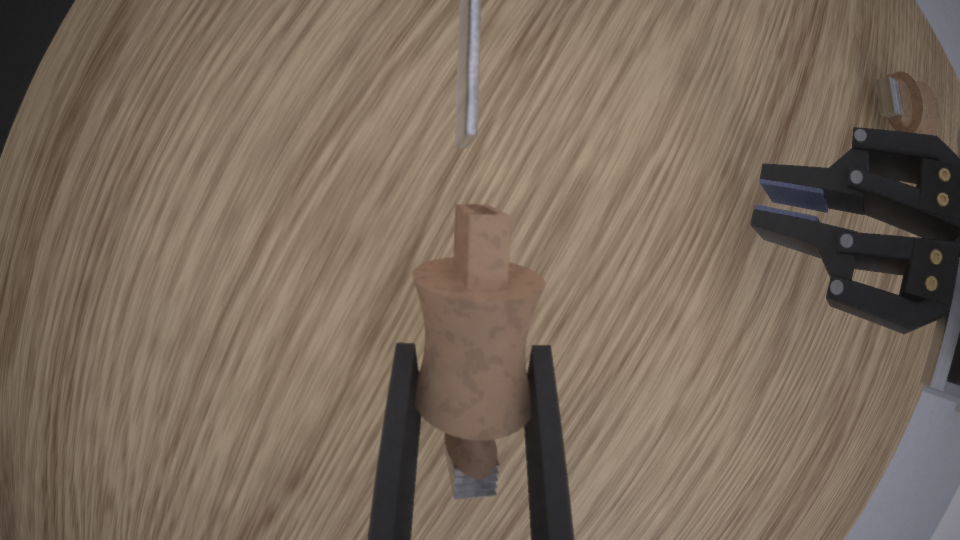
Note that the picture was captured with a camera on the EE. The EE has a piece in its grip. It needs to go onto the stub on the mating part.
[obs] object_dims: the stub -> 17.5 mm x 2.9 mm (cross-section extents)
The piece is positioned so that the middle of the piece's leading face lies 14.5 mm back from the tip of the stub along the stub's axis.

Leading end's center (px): (480, 209)
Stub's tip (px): (465, 142)
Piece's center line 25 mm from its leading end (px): (475, 320)
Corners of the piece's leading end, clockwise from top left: (454, 203), (488, 204), (512, 216), (469, 215)
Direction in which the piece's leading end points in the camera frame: [0.04, -0.97, -0.23]
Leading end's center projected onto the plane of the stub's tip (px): (482, 141)
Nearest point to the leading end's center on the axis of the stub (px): (463, 208)
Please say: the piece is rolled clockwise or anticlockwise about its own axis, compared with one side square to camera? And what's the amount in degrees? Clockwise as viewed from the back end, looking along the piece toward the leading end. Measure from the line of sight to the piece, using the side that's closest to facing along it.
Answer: 10 degrees clockwise
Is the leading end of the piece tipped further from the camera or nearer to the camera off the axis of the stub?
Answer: Nearer
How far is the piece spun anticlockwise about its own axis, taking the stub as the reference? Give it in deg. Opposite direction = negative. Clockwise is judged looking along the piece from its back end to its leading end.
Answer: 0
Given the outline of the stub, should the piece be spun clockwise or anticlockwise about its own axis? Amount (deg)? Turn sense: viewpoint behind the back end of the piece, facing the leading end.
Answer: 0 degrees
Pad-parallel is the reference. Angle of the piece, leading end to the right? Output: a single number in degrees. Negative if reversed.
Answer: 1
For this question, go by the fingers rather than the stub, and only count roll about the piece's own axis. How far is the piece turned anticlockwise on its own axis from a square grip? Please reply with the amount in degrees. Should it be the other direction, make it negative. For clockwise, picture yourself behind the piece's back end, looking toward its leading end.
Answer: -10
